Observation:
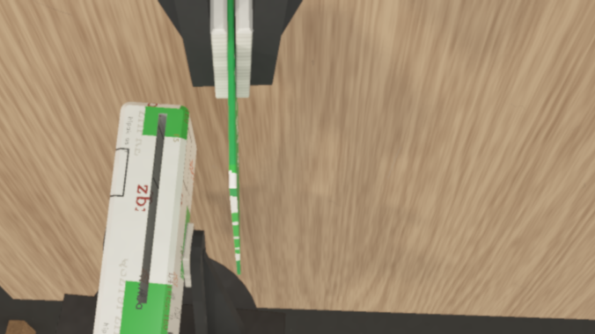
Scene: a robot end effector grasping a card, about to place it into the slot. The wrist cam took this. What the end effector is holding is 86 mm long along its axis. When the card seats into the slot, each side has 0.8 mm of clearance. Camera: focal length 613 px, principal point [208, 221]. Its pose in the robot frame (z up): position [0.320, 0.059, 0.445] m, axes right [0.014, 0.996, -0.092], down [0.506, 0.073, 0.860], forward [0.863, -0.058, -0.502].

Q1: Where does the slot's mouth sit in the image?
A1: [152, 205]

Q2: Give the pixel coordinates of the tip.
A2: [237, 176]

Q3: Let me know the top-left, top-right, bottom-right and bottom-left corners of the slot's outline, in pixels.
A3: [158, 113], [167, 113], [146, 303], [137, 303]

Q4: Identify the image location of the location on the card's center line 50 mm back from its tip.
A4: [234, 102]

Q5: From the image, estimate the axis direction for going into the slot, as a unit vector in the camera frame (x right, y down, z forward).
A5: [0.04, 0.19, 0.98]

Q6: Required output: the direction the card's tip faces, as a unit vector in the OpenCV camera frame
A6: [0.06, 0.21, 0.98]

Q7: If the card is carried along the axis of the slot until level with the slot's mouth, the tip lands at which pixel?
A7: [237, 183]

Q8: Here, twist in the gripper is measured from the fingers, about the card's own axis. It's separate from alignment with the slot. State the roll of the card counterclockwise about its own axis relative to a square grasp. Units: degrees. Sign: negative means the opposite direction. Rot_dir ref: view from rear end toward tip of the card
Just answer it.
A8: 0.0

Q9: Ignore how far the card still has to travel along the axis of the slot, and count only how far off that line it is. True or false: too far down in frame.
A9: False

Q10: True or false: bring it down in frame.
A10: True

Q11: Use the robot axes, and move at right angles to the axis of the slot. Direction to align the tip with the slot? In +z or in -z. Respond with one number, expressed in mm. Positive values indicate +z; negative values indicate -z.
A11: 7.7

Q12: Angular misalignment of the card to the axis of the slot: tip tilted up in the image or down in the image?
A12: down

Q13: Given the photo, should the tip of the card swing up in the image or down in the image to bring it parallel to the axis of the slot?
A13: up

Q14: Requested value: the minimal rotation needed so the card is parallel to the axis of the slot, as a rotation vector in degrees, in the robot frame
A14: [0, 1, -1]

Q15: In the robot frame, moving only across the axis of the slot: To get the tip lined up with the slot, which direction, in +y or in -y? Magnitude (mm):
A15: -y, 23.5 mm

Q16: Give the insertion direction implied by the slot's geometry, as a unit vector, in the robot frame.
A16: [0.94, 0.00, -0.34]

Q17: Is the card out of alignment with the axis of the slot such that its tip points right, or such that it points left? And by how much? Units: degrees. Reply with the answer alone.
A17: right, 0.8°

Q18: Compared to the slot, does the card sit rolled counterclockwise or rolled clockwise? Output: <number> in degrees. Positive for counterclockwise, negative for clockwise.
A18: 5.5

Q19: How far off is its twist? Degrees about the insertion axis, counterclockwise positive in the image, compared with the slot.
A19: +5.5

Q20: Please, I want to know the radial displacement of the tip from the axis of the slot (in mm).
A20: 24.9 mm
